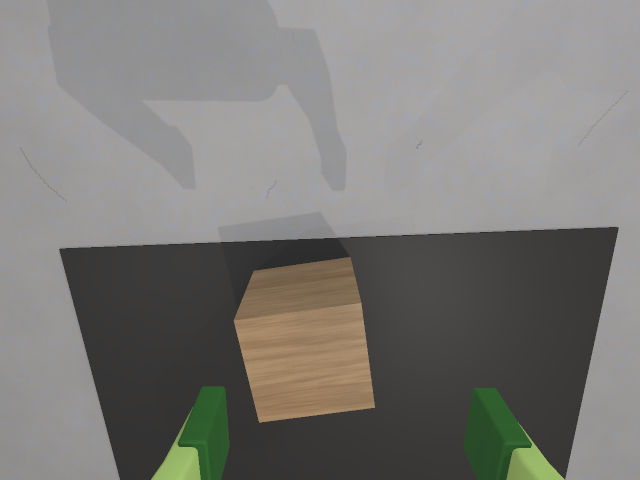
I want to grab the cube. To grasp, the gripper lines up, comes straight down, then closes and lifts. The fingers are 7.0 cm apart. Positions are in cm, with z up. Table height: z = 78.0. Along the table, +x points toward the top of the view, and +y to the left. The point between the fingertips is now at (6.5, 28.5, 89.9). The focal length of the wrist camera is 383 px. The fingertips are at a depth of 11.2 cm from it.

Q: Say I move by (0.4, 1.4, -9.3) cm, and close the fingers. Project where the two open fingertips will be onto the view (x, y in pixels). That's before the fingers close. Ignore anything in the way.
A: (240, 277) and (375, 278)

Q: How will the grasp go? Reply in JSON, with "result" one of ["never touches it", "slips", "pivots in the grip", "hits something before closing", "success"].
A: {"result": "success"}
